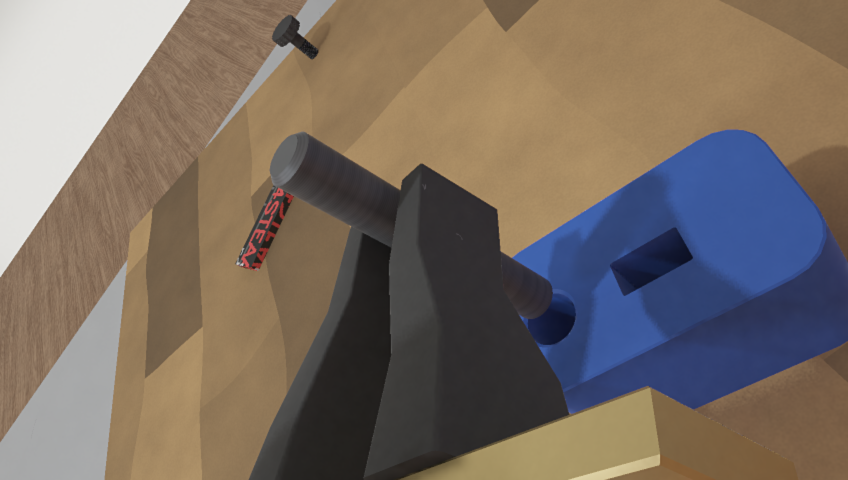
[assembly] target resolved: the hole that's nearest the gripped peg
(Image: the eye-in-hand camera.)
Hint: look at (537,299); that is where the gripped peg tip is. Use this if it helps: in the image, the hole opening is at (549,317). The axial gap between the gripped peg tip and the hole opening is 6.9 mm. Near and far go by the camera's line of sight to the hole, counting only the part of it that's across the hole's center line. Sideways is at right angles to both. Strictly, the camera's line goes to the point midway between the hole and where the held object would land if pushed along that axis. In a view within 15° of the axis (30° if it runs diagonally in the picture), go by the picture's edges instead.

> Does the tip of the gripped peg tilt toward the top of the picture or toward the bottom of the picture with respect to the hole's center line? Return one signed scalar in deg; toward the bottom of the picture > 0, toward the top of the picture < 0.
-4
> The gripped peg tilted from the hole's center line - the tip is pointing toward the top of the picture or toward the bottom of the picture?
up
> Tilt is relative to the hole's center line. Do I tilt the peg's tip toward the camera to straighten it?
No.
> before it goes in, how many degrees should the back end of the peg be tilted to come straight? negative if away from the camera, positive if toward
+3°
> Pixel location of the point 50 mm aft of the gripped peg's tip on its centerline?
(363,200)
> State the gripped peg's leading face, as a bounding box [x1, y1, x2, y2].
[523, 283, 551, 315]
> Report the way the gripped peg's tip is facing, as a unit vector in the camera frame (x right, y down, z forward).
[0.71, 0.40, 0.59]
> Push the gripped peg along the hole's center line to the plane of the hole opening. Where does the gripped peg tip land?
(553,310)
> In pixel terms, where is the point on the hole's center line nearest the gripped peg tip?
(533,306)
